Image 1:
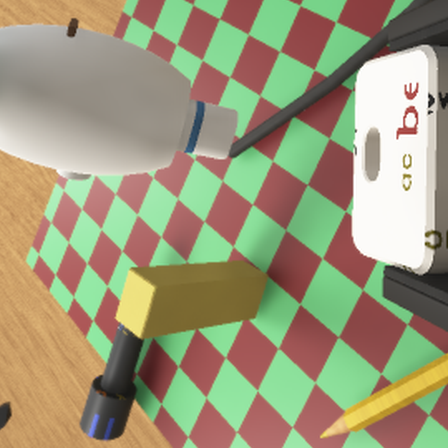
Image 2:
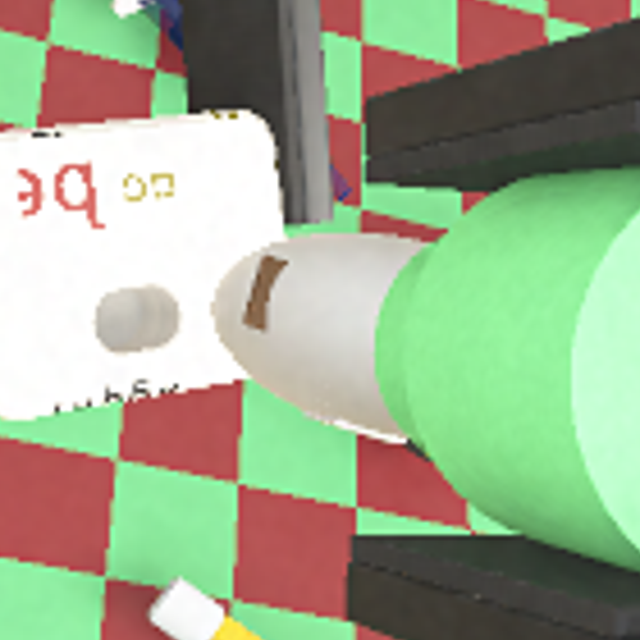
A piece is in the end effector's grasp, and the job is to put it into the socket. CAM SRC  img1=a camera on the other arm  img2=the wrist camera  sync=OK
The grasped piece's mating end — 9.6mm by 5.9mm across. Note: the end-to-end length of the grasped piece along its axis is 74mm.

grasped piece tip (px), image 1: (230, 135)
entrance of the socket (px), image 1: (370, 153)
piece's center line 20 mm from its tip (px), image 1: (118, 110)
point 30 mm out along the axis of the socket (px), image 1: (223, 149)
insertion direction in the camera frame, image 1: [0.94, 0.03, 0.35]
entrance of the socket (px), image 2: (138, 318)
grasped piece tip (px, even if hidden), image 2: (257, 320)
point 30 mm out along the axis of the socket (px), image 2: (288, 326)
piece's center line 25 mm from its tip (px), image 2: (375, 334)
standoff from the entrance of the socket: 28.9 mm
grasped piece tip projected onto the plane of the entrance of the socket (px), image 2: (116, 314)
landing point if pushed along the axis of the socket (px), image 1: (373, 140)
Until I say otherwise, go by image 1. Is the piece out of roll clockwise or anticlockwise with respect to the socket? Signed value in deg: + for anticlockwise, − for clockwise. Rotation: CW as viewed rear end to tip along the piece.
-24
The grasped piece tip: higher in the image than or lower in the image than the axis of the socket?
higher
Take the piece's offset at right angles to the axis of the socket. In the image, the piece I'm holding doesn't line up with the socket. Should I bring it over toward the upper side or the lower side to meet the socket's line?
lower
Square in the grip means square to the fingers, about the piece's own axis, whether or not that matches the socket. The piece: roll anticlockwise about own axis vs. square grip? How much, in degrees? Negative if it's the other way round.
-14
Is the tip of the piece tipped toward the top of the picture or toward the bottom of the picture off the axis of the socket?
down
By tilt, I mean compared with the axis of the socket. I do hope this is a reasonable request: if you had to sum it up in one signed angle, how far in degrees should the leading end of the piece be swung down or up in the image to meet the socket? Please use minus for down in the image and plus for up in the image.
+10°
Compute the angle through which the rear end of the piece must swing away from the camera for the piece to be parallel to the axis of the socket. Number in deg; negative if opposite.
0
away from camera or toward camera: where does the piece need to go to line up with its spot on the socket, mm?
away from camera, 0.8 mm
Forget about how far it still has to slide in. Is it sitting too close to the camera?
Yes
